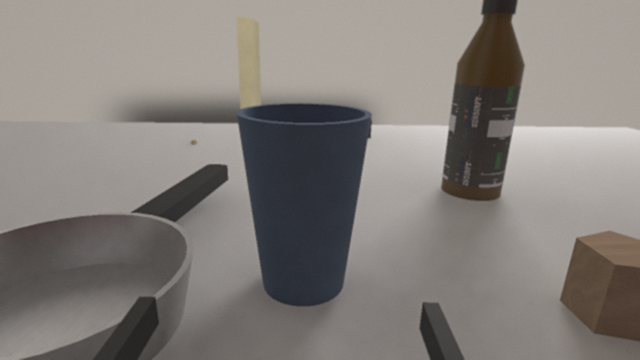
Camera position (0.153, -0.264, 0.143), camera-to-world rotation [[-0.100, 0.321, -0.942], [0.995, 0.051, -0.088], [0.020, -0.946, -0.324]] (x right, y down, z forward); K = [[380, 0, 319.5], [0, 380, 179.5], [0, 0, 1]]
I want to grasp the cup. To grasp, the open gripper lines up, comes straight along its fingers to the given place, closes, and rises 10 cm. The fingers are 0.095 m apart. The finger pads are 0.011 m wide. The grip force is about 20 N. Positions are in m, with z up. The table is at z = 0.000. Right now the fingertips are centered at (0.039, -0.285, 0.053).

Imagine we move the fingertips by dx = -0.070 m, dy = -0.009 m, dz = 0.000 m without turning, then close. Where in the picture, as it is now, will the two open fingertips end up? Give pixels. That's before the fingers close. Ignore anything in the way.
(208, 223) and (384, 227)

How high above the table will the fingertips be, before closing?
0.053 m

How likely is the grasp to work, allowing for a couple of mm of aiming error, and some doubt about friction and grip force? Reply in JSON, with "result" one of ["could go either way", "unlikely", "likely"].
{"result": "unlikely"}
